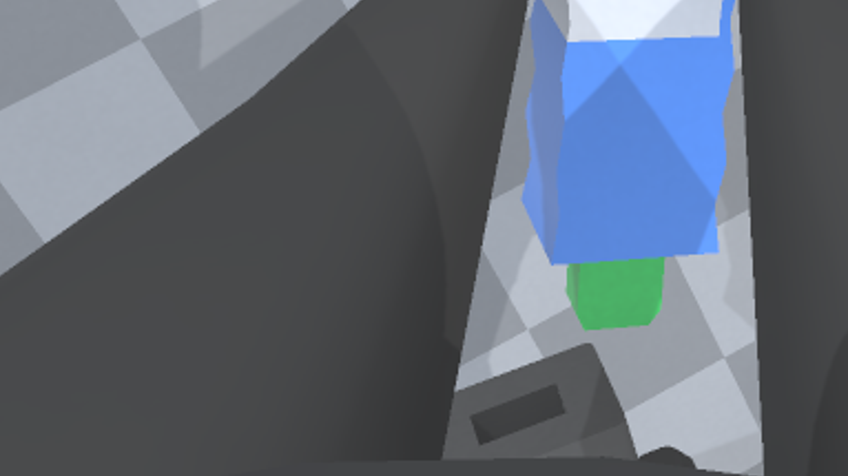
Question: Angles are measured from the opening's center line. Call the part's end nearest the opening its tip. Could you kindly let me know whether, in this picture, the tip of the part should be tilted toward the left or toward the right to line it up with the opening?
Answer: The tip should be tilted toward the right.
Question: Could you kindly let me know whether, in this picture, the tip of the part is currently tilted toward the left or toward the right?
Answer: The tip is tilted toward the left.
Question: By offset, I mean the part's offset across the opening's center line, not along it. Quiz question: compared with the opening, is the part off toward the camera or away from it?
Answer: Away from it
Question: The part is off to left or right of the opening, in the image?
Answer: Right
